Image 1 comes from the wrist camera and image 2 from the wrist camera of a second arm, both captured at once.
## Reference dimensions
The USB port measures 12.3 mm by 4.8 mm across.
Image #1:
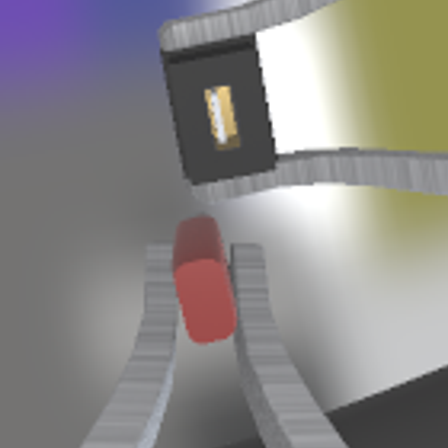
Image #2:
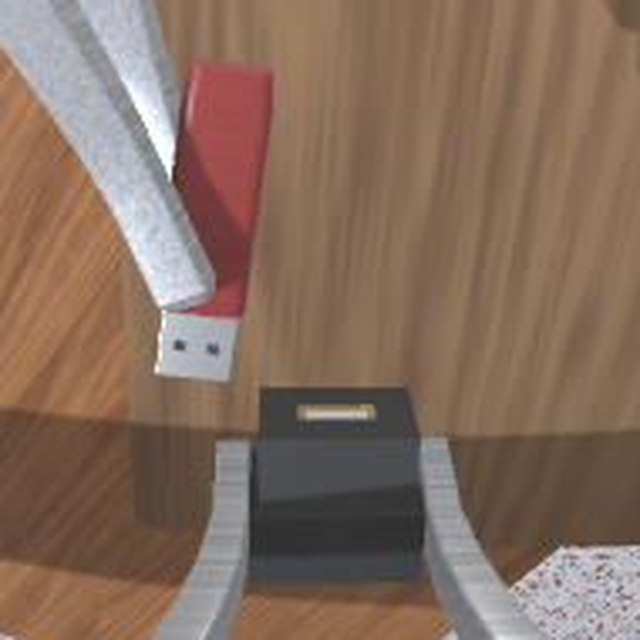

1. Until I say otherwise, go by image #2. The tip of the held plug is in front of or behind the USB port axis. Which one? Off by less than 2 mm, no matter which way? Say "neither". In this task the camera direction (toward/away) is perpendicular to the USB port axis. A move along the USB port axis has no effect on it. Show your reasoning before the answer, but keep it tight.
Tip at (192, 372), USB port at (336, 412)
Gap along the axis ≈ 2.8 mm
Pushed straight in, it lands at (193, 387)
Its miss has a component of 25.2 px away from the viewer
Scale that way ≈ 2.92 px/mm
Offset = 25.2 / 2.92 = 8.6 mm
So: behind

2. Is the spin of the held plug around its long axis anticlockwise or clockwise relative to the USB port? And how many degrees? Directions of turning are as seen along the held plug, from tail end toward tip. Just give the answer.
anticlockwise, 3°

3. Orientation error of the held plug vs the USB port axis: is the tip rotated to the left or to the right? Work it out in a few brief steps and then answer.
Tip at (192, 372)
50 mm back along its center line: (231, 73)
If it were straight, that would be at (185, 70)
The difference has a component of 45.4 px to the right
At about 6.68 px/mm, that's 45.4 / 6.68 = 6.8 mm
Its tail end leans asin(6.8 / 50) = 8° that way, so its tip points to the left
So: left

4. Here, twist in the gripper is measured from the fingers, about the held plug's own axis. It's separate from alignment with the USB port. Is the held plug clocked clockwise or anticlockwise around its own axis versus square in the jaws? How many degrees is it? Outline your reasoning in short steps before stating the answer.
Across its tip, its midline runs from (156, 368) to (229, 376)
Square in the fingers, that would run from (157, 364) to (228, 380)
So it's rolled about 15° anticlockwise
So: anticlockwise, 15°

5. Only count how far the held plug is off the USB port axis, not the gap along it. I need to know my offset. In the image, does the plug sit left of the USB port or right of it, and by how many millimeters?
Left of it, 23.0 mm

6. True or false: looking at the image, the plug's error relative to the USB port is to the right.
False
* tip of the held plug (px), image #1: (202, 242)
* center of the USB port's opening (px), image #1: (223, 118)
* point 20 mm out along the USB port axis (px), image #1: (229, 139)
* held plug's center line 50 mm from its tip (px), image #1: (204, 300)
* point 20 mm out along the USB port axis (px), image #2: (339, 295)
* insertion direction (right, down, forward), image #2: [0.00, 0.97, 0.24]
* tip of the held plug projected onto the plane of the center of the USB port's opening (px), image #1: (201, 238)
